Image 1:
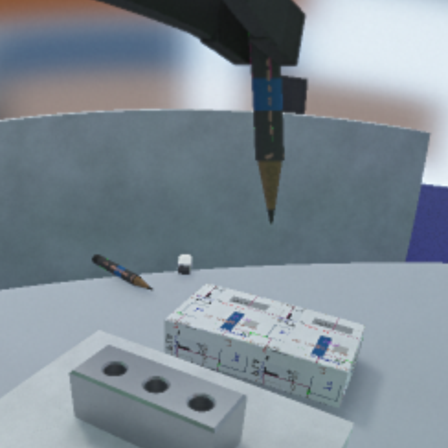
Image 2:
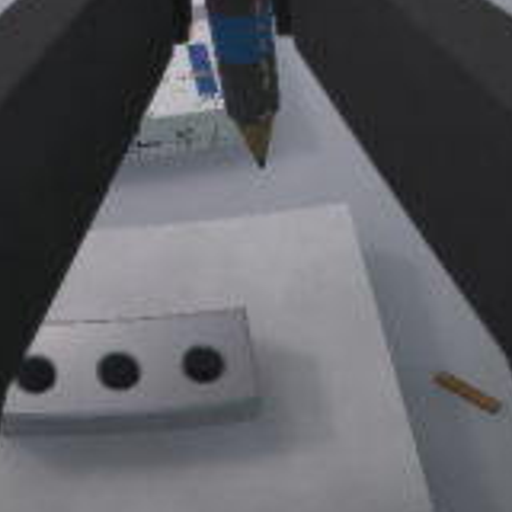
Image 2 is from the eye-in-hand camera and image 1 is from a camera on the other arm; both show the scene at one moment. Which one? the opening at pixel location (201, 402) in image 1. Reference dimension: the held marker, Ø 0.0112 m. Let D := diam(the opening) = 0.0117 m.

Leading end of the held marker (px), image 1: (271, 223)
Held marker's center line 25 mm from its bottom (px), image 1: (269, 161)
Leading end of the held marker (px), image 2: (261, 167)
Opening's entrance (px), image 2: (203, 363)
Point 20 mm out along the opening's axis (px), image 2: (203, 344)
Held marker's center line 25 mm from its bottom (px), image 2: (252, 104)
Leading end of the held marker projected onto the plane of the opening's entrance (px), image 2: (246, 298)
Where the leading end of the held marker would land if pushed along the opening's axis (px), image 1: (251, 391)

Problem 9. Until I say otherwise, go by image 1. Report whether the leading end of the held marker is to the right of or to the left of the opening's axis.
Right

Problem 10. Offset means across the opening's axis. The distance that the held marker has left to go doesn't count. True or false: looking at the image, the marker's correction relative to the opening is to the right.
False

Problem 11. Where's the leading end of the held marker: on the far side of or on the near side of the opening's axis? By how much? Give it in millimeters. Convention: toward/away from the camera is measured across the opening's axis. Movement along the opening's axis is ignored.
12.3 mm to the far side

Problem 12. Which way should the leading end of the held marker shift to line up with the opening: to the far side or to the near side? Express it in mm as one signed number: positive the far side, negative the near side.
-12.3

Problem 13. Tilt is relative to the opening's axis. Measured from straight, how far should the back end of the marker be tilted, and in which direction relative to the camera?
4°, toward the camera

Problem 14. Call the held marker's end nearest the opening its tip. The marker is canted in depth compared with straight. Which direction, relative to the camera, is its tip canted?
Toward the camera

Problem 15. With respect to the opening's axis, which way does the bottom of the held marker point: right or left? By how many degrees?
6° right
